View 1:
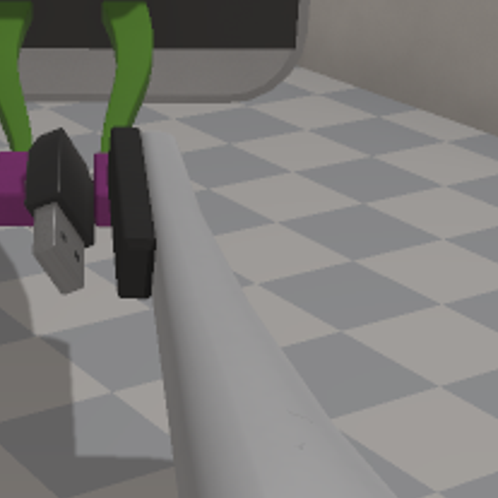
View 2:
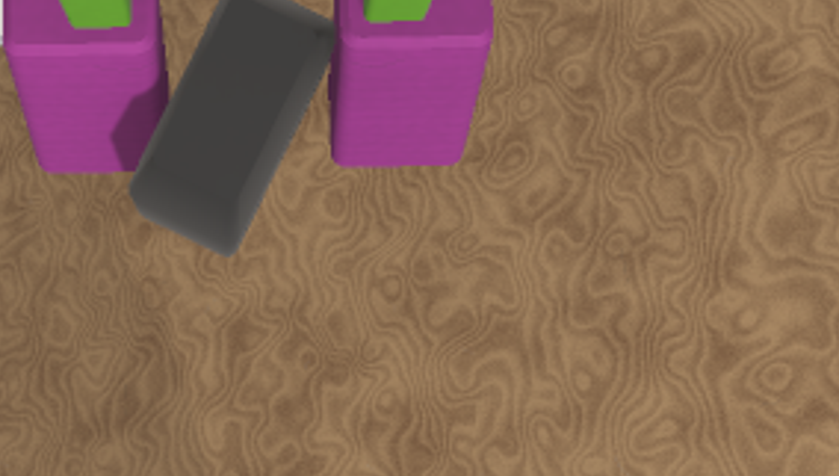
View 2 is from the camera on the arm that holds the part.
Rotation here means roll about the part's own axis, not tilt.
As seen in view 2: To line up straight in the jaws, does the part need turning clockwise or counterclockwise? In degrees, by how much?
Counterclockwise, 27.3 degrees
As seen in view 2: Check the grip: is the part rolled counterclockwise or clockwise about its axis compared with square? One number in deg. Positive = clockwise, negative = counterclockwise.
27.3
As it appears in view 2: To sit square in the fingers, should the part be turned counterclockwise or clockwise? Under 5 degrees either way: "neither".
Counterclockwise
